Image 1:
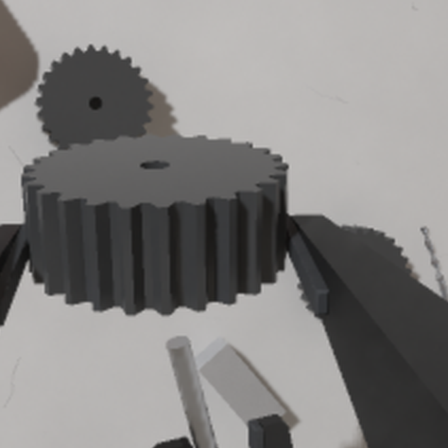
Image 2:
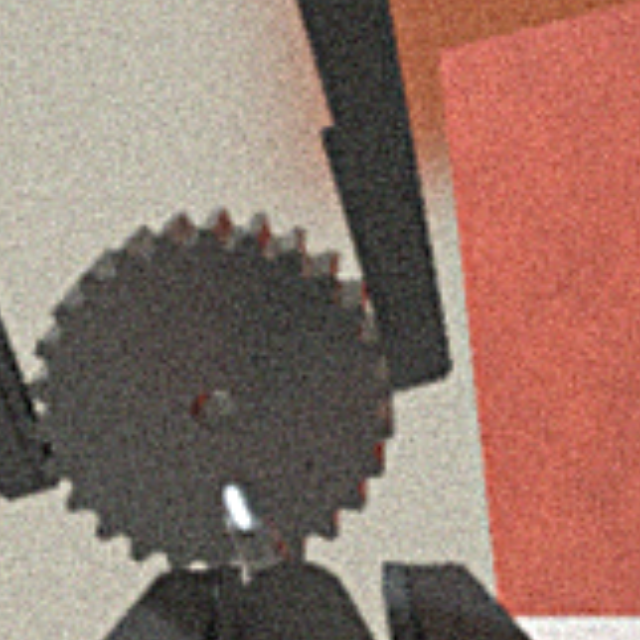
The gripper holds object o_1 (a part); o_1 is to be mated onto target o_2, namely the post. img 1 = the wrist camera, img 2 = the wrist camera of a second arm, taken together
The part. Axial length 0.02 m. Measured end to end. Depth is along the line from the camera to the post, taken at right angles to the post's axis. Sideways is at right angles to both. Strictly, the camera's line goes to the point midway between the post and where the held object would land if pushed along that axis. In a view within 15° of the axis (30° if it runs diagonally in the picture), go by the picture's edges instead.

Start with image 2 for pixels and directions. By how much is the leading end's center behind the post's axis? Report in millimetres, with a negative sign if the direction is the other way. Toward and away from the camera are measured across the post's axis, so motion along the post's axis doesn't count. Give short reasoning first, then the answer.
Image 2: leading end at (212, 411), post at (239, 500)
Image 1: leading end at (158, 258), post at (177, 342)
Let g be the gap along the axis, d the offset away from image 2's camera, and s the offset to the right in image 2
s ≈ 1.8 mm
In image 2 it looks 13.1 mm out along the axis: 0.32 g - 0.95 d + 0.01 s = 13.1
In image 1 it looks 17.4 mm out along the axis: 0.87 g + 0.48 d - 0.09 s = 17.4
Solving: g = 23.4 mm, d = -5.9 mm
Final answer: -5.9
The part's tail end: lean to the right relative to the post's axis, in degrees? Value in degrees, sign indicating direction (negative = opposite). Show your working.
Leading end at (212, 411)
10 mm back along its center line: (219, 392)
If it were straight, that would be at (205, 395)
The difference has a component of 14.1 px to the right
At about 6.78 px/mm, that's 14.1 / 6.78 = 2.1 mm
Its tail end leans asin(2.1 / 10) = 12° that way, so its leading end points to the left
Final answer: +12
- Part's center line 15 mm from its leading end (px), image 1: (155, 188)
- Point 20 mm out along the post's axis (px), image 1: (155, 262)
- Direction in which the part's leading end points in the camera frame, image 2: [0.04, 0.32, -0.95]
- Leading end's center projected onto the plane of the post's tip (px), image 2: (233, 453)
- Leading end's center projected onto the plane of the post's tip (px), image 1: (184, 355)
